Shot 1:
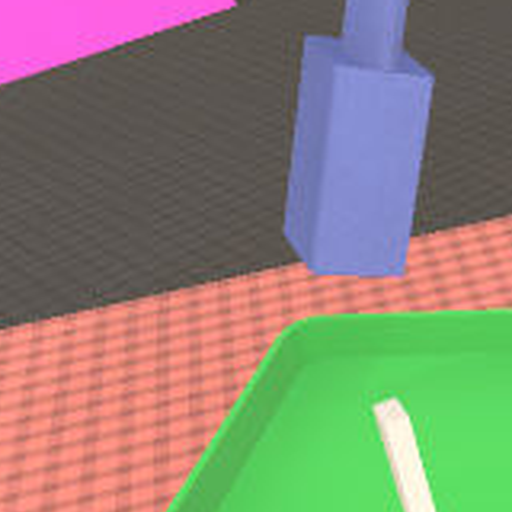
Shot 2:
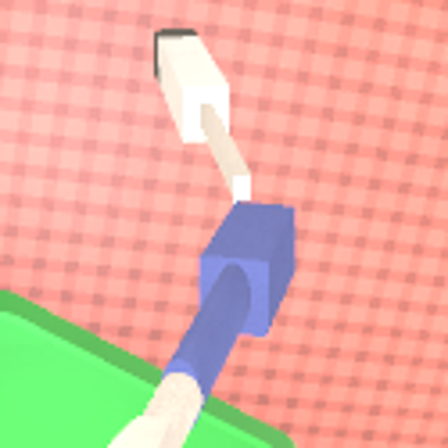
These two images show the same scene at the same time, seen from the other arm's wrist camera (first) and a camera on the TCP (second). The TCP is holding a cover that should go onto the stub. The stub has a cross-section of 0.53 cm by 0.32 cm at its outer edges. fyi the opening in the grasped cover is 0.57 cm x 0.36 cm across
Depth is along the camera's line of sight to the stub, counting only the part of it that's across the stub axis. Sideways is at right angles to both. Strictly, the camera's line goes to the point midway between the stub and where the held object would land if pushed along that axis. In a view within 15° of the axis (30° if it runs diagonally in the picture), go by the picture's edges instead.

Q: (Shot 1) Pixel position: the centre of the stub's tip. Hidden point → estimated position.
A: (390, 411)
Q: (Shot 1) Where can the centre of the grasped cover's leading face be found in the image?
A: (342, 255)
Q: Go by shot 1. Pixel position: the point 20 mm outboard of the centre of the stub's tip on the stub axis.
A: (351, 278)
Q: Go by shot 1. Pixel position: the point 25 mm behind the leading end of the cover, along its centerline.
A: (370, 50)
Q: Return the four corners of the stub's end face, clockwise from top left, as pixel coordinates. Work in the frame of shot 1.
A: (372, 406), (396, 397), (408, 416), (384, 425)
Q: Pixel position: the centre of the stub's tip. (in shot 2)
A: (243, 188)
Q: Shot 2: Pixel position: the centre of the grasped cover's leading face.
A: (264, 238)
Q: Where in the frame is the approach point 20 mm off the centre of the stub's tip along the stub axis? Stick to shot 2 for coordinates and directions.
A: (262, 226)
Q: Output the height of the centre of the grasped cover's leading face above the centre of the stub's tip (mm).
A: 22.6 mm
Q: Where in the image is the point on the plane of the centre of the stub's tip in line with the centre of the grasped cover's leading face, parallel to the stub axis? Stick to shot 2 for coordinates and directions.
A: (243, 194)
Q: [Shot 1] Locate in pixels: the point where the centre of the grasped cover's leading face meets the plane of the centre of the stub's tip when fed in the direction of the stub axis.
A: (387, 407)
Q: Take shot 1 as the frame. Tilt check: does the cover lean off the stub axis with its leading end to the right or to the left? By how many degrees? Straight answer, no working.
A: Left, 22°
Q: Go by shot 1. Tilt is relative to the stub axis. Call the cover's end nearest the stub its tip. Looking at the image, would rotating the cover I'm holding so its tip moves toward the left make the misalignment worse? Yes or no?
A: Yes
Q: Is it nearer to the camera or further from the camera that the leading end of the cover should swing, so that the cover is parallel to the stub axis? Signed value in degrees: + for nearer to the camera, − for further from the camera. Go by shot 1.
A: -5
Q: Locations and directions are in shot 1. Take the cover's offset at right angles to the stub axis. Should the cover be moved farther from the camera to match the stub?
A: No
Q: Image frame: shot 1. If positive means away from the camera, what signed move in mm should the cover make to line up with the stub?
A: -1.2 mm
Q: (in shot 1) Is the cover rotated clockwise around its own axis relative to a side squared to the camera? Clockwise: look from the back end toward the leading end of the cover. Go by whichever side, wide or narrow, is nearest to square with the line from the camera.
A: No
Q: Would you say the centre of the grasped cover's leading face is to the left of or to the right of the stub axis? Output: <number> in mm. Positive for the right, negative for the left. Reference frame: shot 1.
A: -0.2
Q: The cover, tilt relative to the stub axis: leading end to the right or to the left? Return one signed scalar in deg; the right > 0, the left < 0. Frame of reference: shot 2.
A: +20
